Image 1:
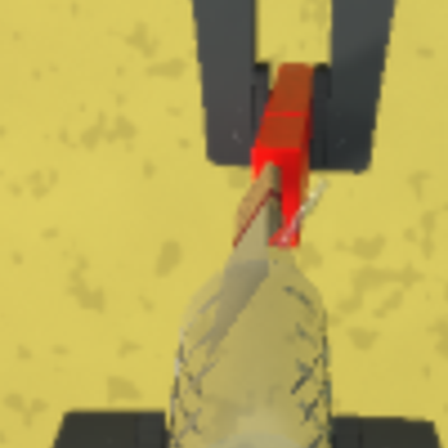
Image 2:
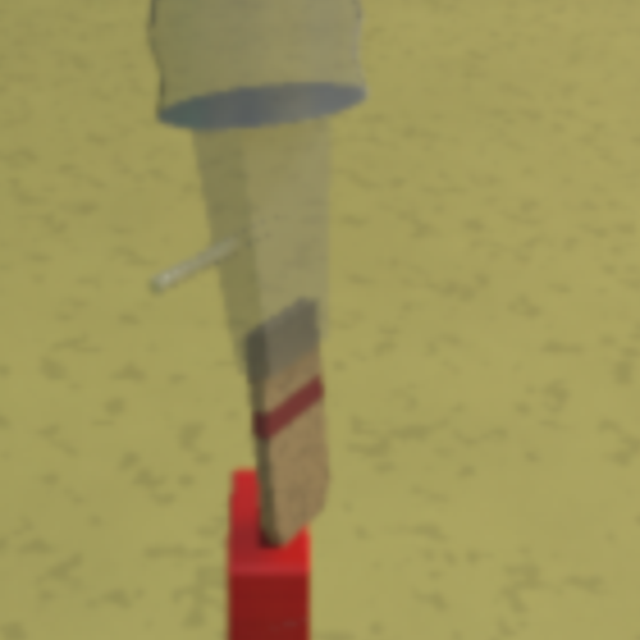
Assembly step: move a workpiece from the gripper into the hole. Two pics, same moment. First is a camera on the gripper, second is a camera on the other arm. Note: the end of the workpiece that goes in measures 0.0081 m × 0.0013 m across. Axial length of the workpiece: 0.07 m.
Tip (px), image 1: (257, 183)
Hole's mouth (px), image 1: (275, 198)
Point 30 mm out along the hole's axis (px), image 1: (252, 300)
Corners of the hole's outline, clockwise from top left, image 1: (270, 165), (283, 166), (281, 230), (268, 230)
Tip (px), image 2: (299, 525)
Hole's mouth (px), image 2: (268, 514)
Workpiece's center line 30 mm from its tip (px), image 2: (266, 138)
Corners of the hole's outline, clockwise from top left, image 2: (259, 482), (278, 482), (279, 548), (257, 548)
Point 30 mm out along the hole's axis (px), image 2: (267, 147)
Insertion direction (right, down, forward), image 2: [0.00, 0.94, 0.34]
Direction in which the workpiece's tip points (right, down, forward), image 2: [0.08, 0.97, 0.22]
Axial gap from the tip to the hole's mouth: 0.4 mm
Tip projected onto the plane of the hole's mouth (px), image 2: (299, 530)
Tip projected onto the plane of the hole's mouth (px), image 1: (258, 181)

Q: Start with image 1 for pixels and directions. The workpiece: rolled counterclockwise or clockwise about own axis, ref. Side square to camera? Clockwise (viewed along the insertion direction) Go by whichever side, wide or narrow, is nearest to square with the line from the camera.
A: Clockwise

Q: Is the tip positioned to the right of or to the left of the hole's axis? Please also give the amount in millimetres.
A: Left, 2.7 mm

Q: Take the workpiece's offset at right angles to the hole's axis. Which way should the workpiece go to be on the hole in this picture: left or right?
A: right

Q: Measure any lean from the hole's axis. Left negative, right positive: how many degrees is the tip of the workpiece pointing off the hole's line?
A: -6°

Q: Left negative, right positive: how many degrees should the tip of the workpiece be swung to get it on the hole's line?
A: 6°

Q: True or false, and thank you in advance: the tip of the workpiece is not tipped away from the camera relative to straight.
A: True

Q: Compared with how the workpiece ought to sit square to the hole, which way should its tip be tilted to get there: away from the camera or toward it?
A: Away from the camera

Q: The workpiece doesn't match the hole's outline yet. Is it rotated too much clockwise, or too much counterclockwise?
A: It's rotated too much clockwise.

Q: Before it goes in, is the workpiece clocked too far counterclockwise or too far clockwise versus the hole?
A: clockwise

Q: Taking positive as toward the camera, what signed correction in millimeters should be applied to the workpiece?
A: -1.5 mm
